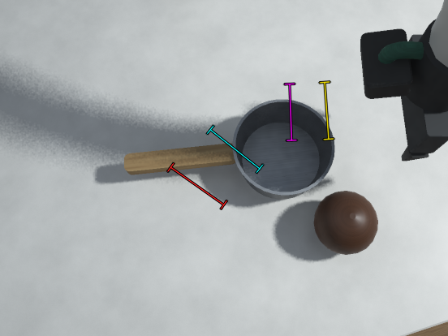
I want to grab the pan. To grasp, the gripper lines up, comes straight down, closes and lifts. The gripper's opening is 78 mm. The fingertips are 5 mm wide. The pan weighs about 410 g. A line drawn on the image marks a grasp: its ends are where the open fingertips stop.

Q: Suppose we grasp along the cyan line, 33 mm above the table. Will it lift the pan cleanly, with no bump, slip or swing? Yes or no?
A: No
